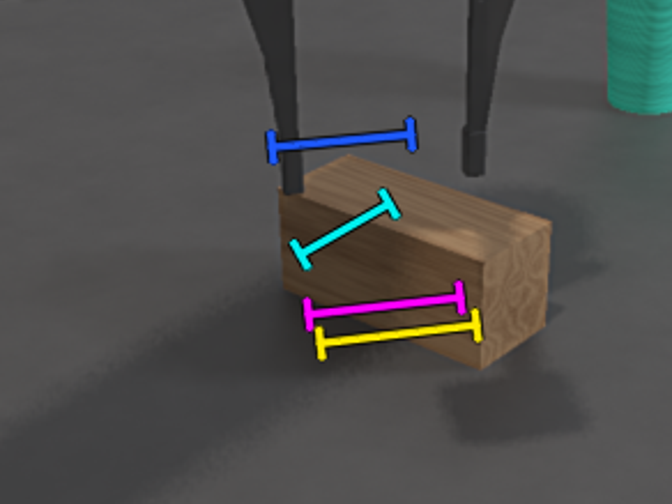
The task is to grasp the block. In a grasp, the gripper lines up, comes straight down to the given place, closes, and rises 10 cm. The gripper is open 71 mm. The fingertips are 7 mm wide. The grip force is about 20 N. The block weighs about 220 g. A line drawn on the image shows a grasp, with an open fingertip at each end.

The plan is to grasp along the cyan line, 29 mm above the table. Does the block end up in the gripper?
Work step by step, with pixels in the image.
Open fingertips: (300, 254) and (389, 203)
Way in: clear.
The fingers overlap it by 26 mm from their tips.
Width at the pads: 52 mm
Once gripped, the pads press on it head-on.
Weight: about 220 g
Center of mass: (410, 256), 43 mm horizontally from the middle of where it's gripped
The pads can hold that.
Answer: Yes
